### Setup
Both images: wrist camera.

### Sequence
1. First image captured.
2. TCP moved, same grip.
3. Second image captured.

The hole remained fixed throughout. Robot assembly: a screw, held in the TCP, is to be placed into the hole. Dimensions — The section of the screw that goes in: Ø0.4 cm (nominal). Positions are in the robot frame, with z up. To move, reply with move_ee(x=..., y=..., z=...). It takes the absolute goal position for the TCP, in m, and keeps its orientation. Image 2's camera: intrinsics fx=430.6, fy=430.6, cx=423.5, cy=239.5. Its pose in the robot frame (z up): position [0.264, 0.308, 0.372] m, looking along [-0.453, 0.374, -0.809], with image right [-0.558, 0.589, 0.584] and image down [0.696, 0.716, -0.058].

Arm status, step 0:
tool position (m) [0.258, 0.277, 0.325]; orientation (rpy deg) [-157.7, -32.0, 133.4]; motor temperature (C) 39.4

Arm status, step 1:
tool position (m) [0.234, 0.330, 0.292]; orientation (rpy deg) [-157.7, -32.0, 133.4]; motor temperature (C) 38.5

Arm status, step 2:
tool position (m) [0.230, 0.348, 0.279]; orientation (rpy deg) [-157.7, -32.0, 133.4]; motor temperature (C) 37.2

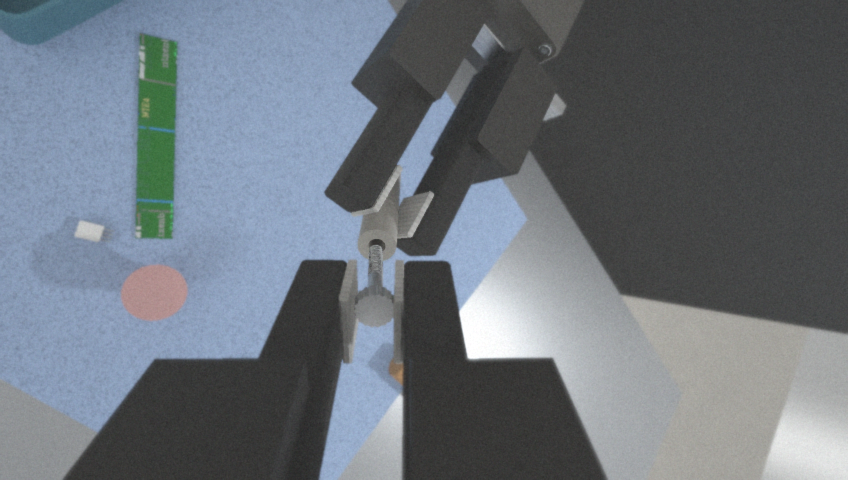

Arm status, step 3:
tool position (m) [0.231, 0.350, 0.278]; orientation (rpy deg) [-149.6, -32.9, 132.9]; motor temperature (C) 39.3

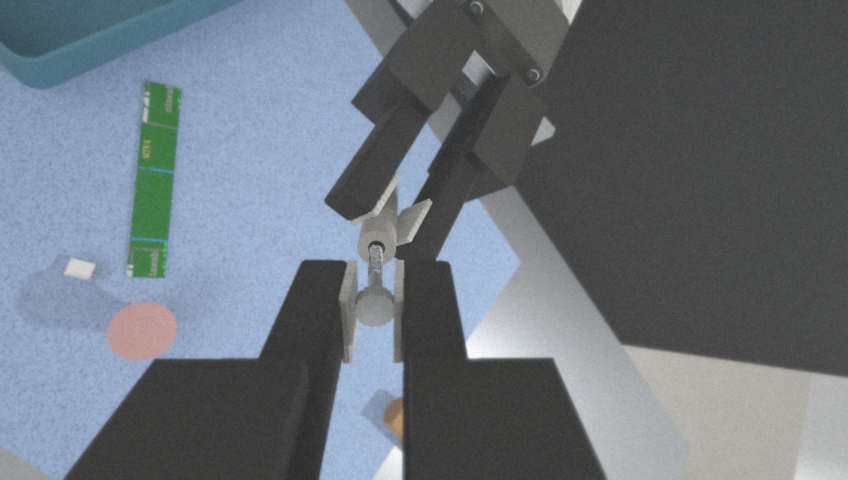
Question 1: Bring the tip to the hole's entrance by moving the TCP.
move_ee(x=0.228, y=0.351, z=0.274)
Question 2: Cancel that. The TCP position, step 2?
[0.230, 0.348, 0.279]
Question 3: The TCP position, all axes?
[0.231, 0.350, 0.278]
